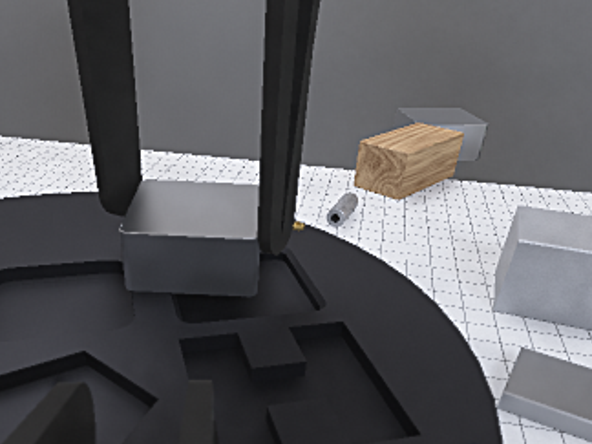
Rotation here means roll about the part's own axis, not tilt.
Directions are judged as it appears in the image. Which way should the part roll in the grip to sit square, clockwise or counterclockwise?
Clockwise
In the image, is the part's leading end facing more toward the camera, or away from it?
Away
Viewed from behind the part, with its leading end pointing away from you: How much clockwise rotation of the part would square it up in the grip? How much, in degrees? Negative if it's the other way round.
+25
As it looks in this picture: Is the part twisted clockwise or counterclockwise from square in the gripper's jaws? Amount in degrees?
Counterclockwise, 25°
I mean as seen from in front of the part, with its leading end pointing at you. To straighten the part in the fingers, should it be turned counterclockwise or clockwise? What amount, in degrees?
Counterclockwise, 25°
